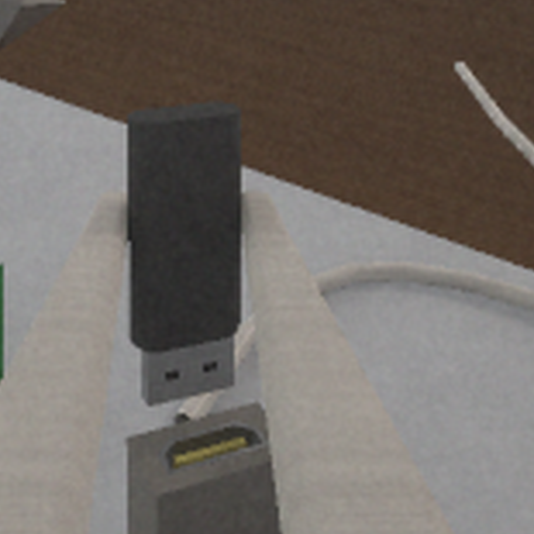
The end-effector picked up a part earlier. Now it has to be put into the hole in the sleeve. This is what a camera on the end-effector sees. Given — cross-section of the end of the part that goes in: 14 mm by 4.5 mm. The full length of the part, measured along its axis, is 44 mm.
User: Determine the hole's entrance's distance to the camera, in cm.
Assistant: 15.1 cm
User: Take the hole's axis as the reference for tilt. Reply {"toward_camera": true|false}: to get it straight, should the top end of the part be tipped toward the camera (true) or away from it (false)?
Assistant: {"toward_camera": true}
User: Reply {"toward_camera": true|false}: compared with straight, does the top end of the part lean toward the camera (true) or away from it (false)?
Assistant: {"toward_camera": false}
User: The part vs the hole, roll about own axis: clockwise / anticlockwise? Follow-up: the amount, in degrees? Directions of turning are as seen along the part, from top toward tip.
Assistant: Clockwise, 1.4°
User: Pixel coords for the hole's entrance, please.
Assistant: (211, 445)
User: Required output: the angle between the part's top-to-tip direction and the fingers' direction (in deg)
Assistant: 92.6°
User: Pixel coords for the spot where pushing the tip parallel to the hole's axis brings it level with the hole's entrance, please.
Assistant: (186, 419)
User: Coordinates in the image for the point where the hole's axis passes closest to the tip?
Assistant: (211, 414)
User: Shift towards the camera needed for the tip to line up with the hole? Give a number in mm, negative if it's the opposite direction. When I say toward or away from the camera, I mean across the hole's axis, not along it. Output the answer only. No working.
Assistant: 5.7
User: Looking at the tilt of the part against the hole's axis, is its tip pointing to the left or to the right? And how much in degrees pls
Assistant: Right, 0.4°
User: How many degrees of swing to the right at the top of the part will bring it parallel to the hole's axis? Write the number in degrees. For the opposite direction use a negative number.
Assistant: 0.4
